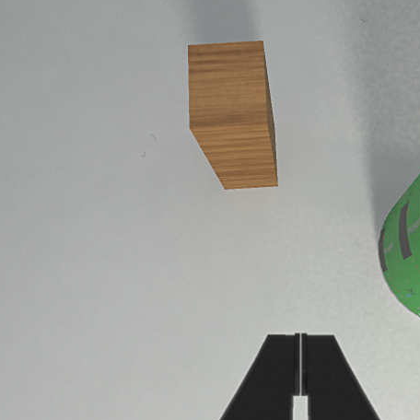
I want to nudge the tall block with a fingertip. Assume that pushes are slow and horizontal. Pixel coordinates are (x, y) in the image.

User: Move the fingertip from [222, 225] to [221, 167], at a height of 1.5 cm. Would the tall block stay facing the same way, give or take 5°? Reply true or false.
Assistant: false
